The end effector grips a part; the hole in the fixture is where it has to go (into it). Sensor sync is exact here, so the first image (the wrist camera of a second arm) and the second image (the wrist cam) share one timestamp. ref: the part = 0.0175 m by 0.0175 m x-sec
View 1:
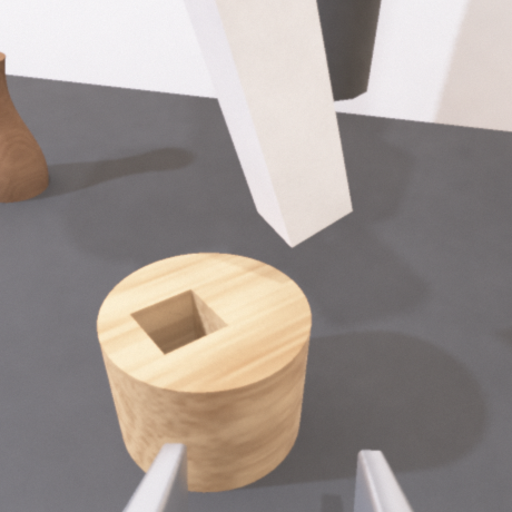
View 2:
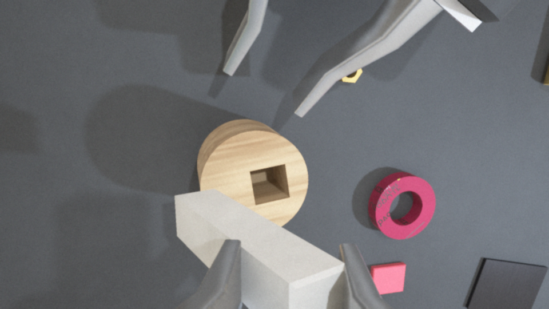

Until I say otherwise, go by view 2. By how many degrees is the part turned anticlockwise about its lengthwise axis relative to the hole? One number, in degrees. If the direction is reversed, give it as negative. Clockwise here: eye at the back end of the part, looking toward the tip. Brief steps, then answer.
Across its tip, its midline runs from (177, 214) to (211, 207)
Matched to the hole, that would run from (178, 217) to (211, 205)
So it's rolled about 9° clockwise
Answer: -9
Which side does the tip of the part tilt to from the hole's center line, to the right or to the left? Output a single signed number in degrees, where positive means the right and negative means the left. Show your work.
Tip at (195, 211)
50 mm back along its center line: (254, 256)
If it were straight, that would be at (200, 272)
The difference has a component of 54.6 px to the right
At about 3.32 px/mm, that's 54.6 / 3.32 = 16.4 mm
Its back end leans asin(16.4 / 50) = 19° that way, so its tip points to the left
Answer: -19
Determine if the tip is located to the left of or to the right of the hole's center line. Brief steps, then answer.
Tip at (195, 211), hole at (270, 184)
Gap along the axis ≈ 18.2 mm
Pushed straight in, it lands at (193, 197)
Its miss has a component of 75.4 px to the left
Scale that way ≈ 2.11 px/mm
Offset = 75.4 / 2.11 = 35.7 mm
Answer: left
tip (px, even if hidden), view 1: (304, 215)
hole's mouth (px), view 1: (178, 319)
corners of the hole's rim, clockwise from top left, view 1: (129, 314), (190, 288), (228, 325), (164, 355)
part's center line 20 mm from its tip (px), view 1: (286, 148)
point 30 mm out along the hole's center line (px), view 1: (167, 211)
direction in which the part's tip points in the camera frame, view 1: [0.27, 0.57, 0.77]
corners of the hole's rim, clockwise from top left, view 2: (249, 171), (285, 163), (290, 197), (255, 205)
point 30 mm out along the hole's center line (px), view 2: (286, 206)
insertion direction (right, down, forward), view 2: [-0.24, -0.24, 0.94]
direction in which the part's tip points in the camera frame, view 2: [-0.56, -0.18, 0.81]
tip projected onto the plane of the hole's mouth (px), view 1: (299, 273)
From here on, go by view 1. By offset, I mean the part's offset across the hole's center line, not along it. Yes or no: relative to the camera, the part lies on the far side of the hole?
Yes
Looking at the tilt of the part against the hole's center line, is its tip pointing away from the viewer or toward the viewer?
away
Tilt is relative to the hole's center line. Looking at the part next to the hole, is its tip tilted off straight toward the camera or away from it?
Its tip is tilted off away from the camera.
